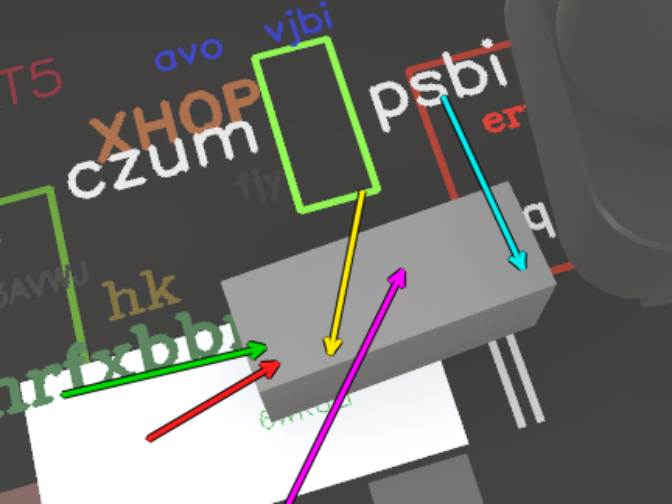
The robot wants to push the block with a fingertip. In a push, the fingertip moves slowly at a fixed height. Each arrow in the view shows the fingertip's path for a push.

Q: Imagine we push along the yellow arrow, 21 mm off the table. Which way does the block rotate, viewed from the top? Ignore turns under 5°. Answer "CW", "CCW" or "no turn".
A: CCW
